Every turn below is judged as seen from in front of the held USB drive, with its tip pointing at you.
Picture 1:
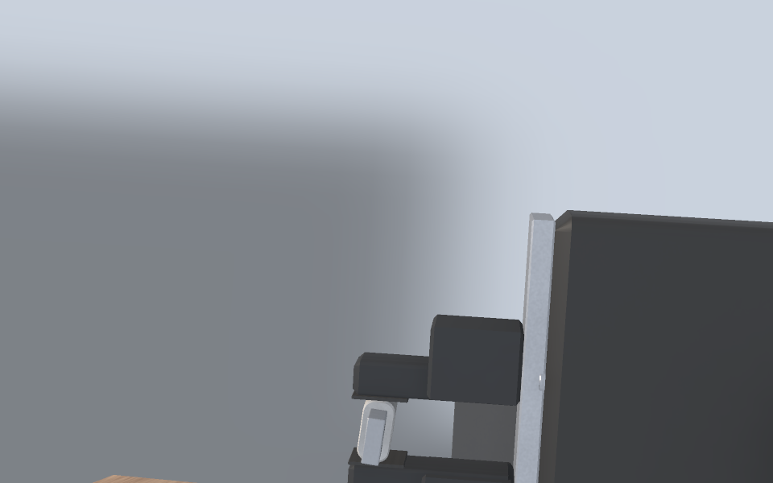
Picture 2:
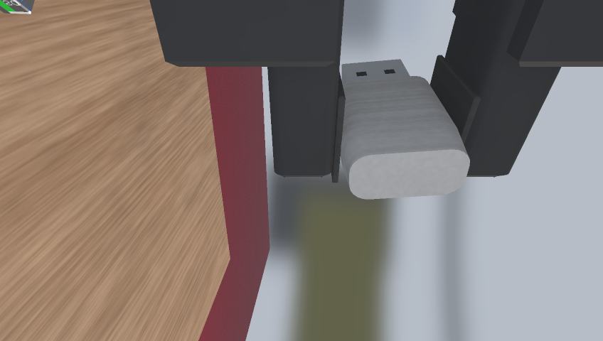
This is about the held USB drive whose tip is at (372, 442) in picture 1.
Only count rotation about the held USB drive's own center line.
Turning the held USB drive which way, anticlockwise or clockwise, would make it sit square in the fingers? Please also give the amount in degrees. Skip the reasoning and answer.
5.3° anticlockwise

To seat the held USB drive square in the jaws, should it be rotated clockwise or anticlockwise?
anticlockwise
